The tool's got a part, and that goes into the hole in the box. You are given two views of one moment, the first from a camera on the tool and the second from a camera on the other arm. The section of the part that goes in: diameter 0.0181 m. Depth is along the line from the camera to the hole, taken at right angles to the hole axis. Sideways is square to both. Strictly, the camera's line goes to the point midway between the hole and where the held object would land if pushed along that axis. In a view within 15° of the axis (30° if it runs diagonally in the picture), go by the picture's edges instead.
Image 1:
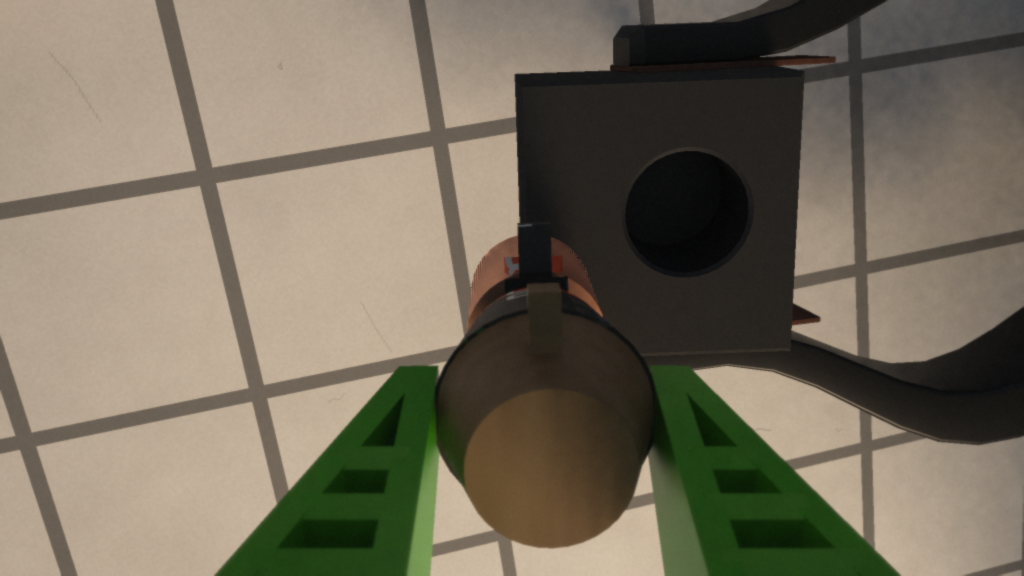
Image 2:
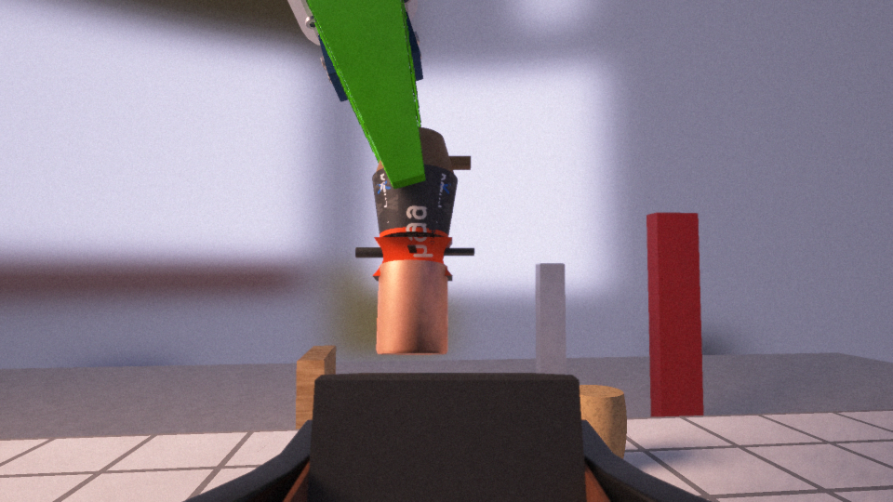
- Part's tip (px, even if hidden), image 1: (530, 290)
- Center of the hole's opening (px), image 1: (687, 213)
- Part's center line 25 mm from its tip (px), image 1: (537, 345)
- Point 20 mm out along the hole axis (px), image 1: (716, 243)
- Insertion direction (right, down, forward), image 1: [-0.01, -0.28, 0.96]
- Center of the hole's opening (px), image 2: (453, 373)
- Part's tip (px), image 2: (412, 354)
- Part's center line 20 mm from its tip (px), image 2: (413, 276)
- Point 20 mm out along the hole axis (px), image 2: (453, 276)
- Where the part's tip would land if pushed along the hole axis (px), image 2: (411, 372)
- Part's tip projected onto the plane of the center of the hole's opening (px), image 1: (529, 282)
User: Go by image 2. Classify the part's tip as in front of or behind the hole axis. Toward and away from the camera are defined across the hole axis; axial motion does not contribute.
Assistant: Behind
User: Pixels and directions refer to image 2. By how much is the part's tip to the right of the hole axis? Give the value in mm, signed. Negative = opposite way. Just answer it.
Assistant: -9.3
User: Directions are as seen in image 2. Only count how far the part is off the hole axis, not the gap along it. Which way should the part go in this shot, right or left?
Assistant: It should go right.
